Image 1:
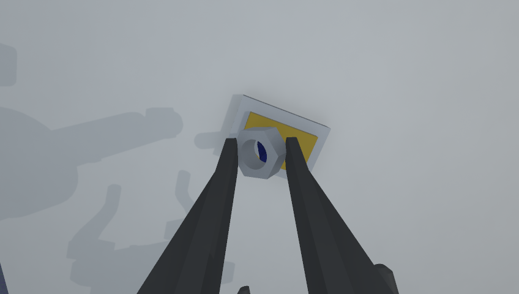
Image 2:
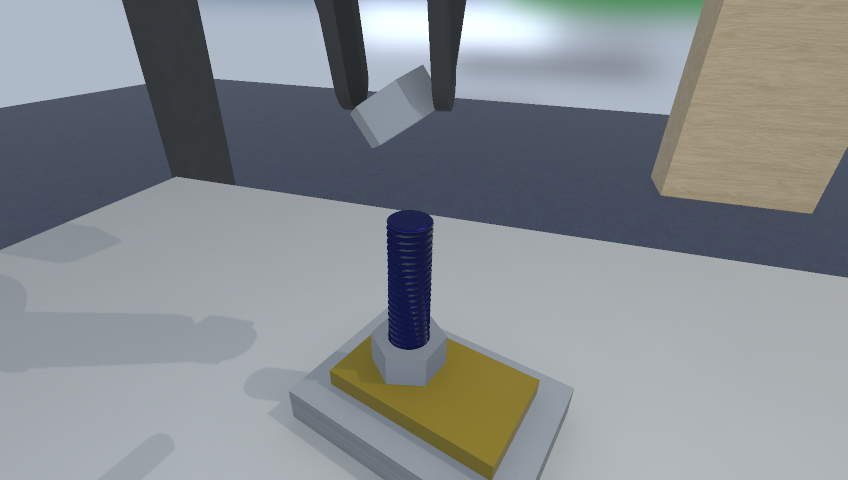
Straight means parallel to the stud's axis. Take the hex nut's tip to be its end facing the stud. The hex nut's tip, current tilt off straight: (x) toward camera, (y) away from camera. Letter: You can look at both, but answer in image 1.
y
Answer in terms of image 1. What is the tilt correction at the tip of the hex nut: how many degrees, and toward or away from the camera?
12° toward the camera
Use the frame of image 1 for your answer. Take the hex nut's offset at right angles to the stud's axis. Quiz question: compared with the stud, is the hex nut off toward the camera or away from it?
Toward it
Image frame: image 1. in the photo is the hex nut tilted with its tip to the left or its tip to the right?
right
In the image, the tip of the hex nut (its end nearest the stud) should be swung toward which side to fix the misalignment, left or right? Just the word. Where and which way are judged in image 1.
left
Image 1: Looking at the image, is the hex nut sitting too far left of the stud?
Yes
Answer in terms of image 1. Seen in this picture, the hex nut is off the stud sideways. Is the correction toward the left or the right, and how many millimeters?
Toward the right, 1 mm
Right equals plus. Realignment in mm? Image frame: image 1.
1 mm
